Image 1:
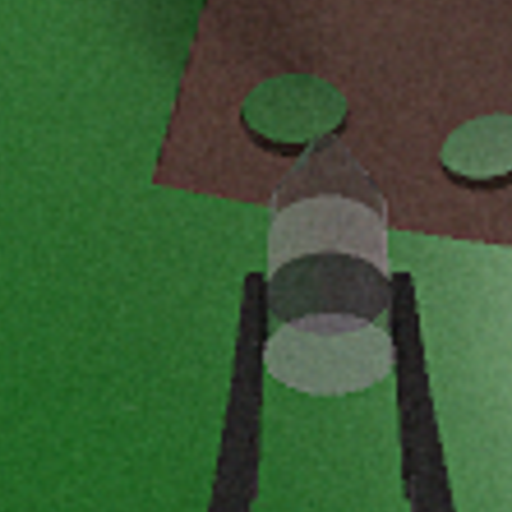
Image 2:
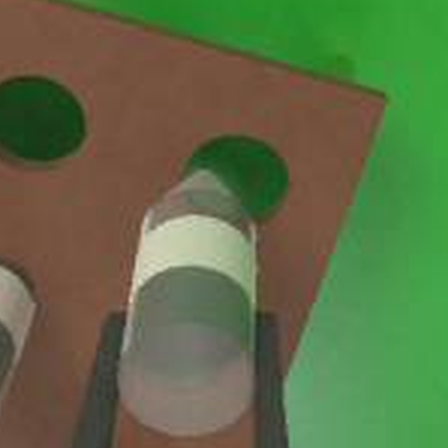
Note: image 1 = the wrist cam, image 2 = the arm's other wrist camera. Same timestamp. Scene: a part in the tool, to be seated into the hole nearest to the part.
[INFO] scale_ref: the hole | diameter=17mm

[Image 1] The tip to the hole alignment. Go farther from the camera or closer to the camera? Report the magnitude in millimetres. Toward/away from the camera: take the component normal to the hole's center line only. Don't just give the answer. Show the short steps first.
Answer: Image 1: tip at (326, 141), hole at (294, 116)
Image 2: tip at (203, 180), hole at (235, 182)
Let g be the gap along the axis, d the offset away from image 1's camera, and s the offset to the right in image 1
s ≈ 4.6 mm
In image 1 it looks 4.1 mm out along the axis: 0.64 g + 0.77 d - 0.02 s = 4.1
In image 2 it looks 0.2 mm out along the axis: 0.52 g - 0.84 d + 0.13 s = 0.2
Solving: g = 3.4 mm, d = 2.6 mm
So: Closer, 2.6 mm
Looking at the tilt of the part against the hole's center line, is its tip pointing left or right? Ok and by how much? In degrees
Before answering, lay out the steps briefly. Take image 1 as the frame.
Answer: Tip at (326, 141)
30 mm back along its center line: (328, 282)
If it were straight, that would be at (337, 285)
The difference has a component of 8.8 px left
At about 7.48 px/mm, that's 8.8 / 7.48 = 1.2 mm
Its back end leans asin(1.2 / 30) = 2° that way, so its tip points right
So: Right, 2 degrees
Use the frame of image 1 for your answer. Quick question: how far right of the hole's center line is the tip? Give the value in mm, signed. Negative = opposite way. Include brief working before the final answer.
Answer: Tip at (326, 141), hole at (294, 116)
Gap along the axis ≈ 3.4 mm
Pushed straight in, it lands at (325, 127)
Its miss has a component of 29.7 px right
Scale that way ≈ 6.43 px/mm
Offset = 29.7 / 6.43 = 4.6 mm
So: 4.6
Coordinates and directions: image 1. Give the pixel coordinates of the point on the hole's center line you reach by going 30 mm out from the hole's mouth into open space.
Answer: (300, 256)
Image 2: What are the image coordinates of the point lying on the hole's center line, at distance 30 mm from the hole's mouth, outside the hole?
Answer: (221, 304)
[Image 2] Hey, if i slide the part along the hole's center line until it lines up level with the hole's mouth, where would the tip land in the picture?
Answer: (205, 168)
